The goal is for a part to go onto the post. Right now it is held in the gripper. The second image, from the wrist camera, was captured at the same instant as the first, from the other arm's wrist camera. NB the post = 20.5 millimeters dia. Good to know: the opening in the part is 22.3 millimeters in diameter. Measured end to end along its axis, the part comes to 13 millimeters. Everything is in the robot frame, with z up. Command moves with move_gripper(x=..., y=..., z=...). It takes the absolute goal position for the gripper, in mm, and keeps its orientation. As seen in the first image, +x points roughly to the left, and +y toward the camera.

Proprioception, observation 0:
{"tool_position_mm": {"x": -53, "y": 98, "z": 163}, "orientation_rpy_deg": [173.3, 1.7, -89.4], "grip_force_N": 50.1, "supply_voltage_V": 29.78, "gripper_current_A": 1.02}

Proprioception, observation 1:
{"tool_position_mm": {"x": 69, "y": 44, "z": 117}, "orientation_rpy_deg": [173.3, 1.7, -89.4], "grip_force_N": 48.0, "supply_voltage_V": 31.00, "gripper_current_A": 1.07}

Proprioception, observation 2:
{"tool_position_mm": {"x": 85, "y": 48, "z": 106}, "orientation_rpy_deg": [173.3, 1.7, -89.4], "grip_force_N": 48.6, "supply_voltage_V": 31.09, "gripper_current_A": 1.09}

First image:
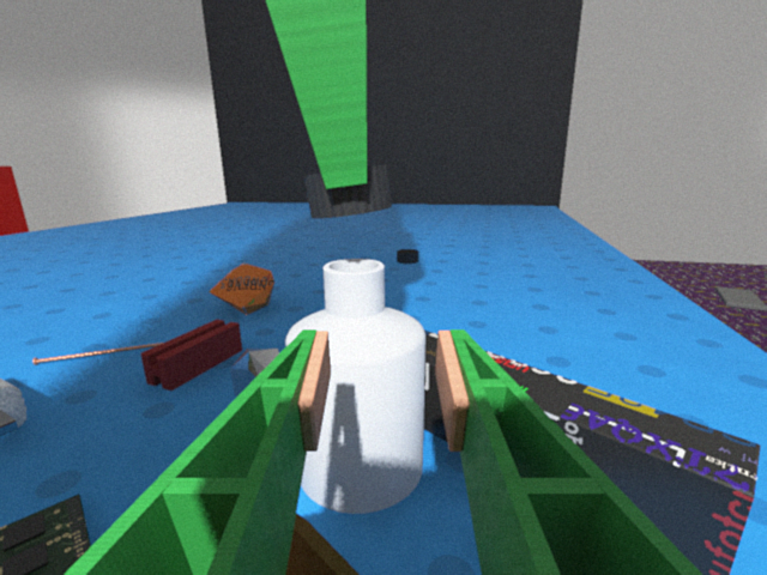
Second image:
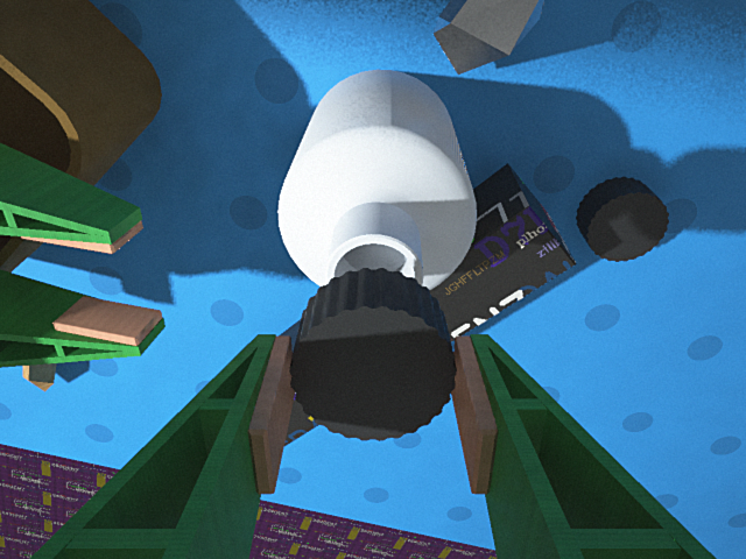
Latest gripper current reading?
1.09 A

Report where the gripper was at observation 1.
{"x": 69, "y": 44, "z": 117}

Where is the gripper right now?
{"x": 85, "y": 48, "z": 106}
